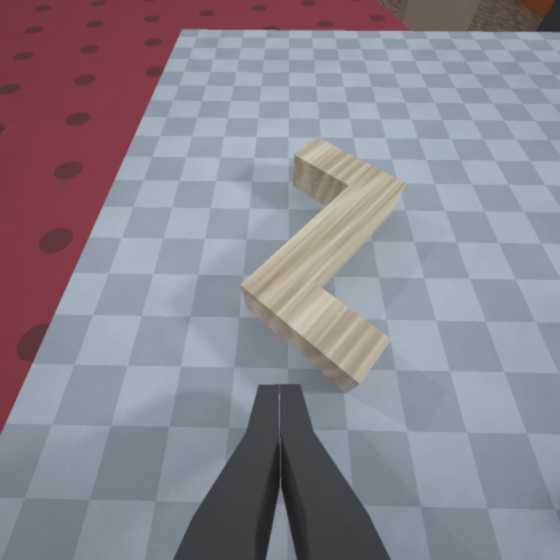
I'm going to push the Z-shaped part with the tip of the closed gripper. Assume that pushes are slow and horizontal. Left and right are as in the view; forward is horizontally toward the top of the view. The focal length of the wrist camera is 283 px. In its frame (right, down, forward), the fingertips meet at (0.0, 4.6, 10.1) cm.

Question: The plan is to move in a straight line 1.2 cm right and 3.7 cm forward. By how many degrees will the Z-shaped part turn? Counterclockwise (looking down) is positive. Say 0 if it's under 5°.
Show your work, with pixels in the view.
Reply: The push goes from (279, 407) to (307, 311).
In the view, it goes mostly up.
The center of mass is at (329, 242).
The push's line passes through the center of mass.
Pushing up, through the center of mass, slides it with almost no turn.
Answer: 0

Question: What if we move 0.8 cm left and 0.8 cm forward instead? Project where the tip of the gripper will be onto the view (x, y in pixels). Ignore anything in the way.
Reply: (256, 383)

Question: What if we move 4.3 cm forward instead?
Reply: (279, 299)

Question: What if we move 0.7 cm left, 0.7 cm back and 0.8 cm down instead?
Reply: (259, 428)

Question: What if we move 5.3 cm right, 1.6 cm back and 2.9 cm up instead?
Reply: (496, 467)

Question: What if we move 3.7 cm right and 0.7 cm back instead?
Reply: (387, 429)
